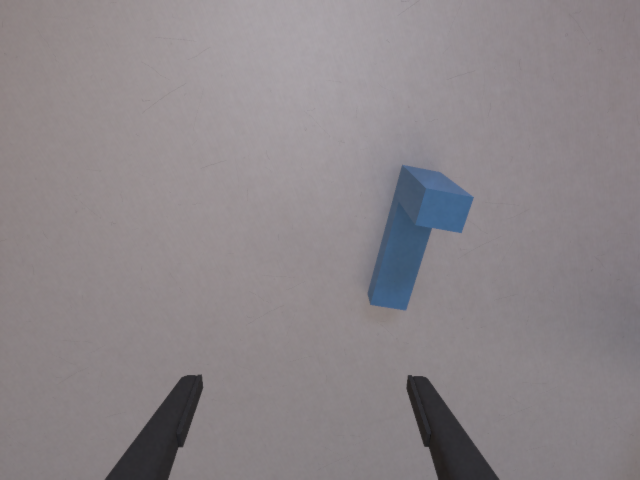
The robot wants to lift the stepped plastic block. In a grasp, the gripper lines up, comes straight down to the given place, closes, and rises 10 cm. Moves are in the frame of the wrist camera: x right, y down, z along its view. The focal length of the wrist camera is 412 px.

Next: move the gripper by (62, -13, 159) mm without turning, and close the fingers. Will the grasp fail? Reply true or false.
false

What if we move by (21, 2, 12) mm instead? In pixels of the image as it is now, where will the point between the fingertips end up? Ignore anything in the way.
(359, 376)

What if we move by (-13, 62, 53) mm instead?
(283, 468)

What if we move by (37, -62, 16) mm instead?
(397, 216)

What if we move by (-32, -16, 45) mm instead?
(241, 315)

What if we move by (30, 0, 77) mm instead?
(364, 333)

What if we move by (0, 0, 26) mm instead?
(308, 360)

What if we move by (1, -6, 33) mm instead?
(310, 343)
